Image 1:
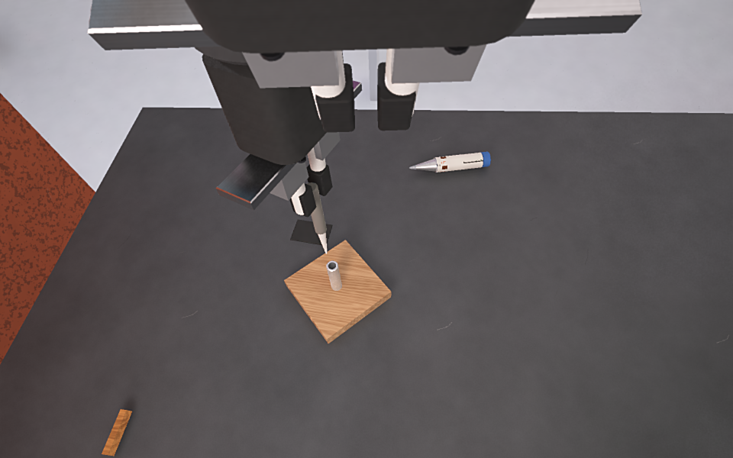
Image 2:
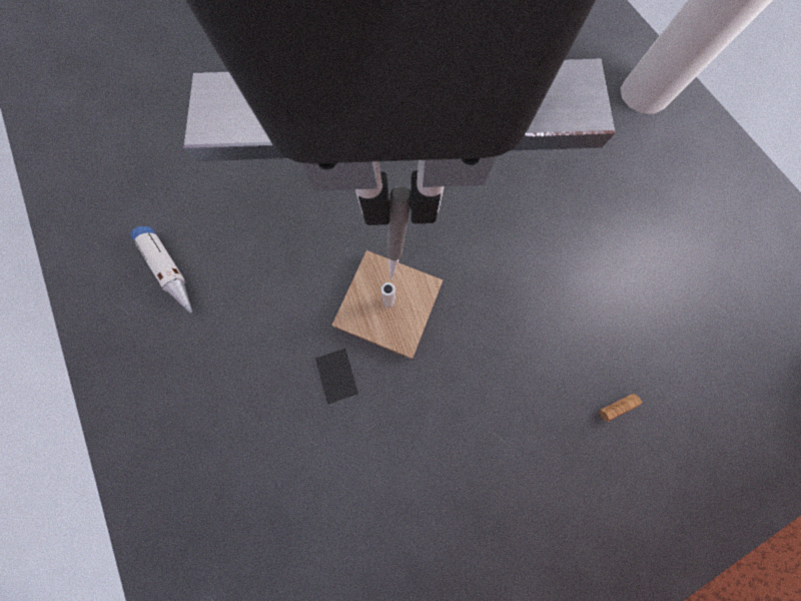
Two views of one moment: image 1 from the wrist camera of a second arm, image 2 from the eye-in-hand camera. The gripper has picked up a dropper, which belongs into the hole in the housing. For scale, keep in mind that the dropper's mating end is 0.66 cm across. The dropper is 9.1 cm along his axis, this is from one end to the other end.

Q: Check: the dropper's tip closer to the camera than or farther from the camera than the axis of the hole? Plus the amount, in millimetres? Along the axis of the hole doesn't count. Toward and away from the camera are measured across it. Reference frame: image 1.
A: Closer, 1.5 mm

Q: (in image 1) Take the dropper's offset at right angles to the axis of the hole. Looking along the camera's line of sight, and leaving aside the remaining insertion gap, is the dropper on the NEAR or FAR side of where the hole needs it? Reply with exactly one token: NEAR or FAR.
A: NEAR

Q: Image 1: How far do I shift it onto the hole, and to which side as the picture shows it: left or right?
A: 2.1 mm to the right

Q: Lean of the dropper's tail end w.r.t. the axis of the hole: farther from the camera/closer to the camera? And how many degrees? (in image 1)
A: Closer, 3.8°

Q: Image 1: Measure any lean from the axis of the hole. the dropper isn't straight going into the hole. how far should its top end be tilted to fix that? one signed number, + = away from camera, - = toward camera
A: +3.8°
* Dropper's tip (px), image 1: (326, 252)
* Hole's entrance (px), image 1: (332, 265)
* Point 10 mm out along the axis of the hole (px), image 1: (330, 260)
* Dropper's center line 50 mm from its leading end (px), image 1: (318, 221)
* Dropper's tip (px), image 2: (391, 278)
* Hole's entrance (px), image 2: (388, 289)
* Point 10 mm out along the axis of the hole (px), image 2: (387, 285)
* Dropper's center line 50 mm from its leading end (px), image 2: (395, 243)
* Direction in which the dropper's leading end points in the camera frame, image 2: [-0.07, 0.29, 0.95]
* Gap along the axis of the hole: 25.7 mm
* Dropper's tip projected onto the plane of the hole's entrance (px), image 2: (391, 289)
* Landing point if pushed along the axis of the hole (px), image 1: (330, 267)

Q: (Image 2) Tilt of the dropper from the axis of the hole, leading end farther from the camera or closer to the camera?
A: Closer

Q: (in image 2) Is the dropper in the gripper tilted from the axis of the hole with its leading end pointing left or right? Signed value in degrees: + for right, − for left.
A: -2.6
